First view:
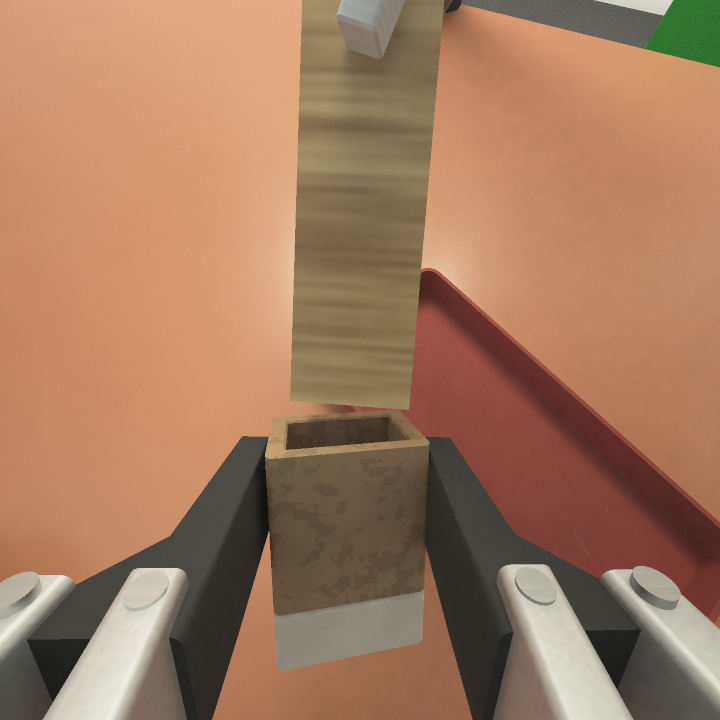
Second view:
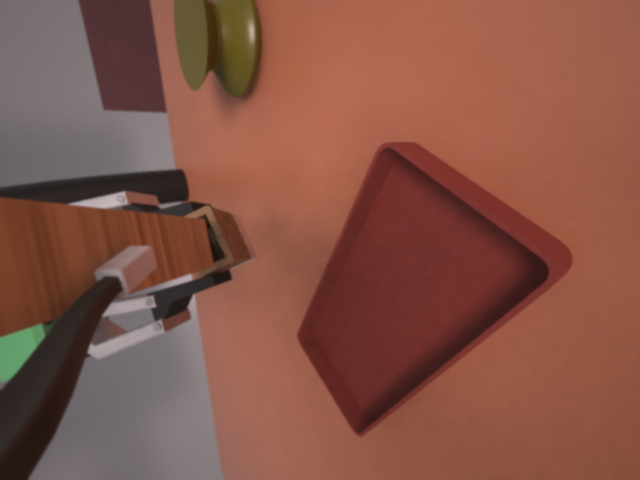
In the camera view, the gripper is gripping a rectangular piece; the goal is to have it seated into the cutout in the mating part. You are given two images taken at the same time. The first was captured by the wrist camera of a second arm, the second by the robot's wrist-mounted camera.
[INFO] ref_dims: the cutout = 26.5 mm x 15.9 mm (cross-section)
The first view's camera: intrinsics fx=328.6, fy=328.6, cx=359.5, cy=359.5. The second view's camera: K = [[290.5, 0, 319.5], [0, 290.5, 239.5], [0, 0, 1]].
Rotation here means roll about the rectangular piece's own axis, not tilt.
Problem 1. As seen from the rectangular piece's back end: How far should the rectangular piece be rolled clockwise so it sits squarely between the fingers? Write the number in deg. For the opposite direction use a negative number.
10
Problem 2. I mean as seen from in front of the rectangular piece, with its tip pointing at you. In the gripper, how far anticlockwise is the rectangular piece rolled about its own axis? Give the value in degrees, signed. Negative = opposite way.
-10
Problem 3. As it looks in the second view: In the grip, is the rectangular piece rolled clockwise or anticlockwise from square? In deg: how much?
Anticlockwise, 10°
